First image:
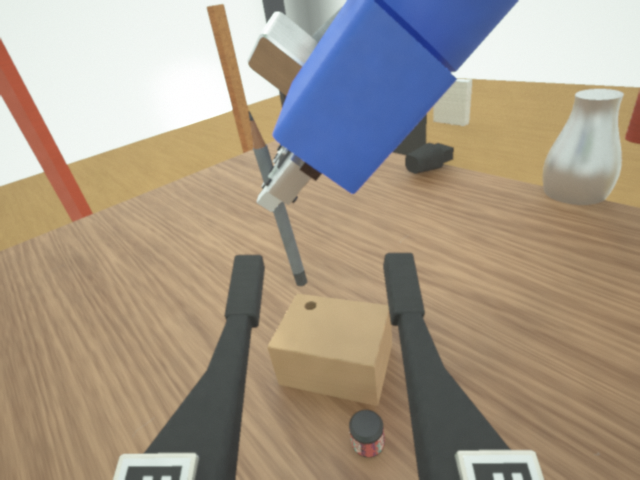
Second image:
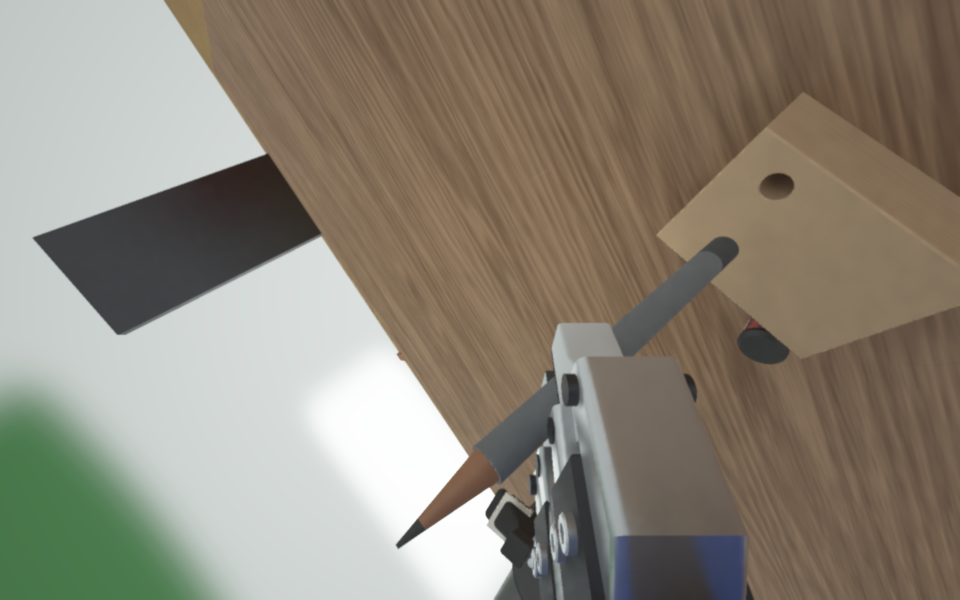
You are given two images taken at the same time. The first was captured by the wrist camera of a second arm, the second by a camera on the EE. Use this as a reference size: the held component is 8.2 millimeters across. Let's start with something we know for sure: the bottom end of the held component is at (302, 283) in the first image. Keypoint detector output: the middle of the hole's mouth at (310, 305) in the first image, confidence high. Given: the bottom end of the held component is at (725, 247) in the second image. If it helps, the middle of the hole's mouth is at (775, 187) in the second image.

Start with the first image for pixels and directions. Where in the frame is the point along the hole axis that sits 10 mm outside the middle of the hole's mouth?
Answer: (308, 295)
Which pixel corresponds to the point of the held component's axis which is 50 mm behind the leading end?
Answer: (282, 220)
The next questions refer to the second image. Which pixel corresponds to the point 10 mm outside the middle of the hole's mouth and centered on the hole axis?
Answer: (765, 200)
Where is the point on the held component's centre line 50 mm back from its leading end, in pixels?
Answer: (631, 332)
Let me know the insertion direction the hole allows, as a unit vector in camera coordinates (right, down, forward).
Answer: [0.70, -0.54, 0.47]
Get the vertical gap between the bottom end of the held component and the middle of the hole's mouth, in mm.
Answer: 28.3 mm
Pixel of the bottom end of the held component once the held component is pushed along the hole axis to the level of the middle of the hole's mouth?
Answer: (757, 208)
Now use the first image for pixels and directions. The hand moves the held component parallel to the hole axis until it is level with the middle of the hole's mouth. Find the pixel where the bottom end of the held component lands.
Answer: (308, 313)
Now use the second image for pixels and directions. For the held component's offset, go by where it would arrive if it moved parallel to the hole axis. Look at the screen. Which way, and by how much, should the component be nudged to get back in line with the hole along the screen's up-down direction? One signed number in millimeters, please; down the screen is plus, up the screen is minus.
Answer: -8.6 mm
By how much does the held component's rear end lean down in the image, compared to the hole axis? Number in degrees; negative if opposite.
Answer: -1
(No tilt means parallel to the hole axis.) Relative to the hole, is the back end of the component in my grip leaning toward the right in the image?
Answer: No
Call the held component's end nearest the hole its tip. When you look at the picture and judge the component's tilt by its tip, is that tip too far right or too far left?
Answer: The tip is too far right.
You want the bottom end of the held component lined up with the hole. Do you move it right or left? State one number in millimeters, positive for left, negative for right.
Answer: -1.1
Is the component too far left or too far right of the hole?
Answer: left
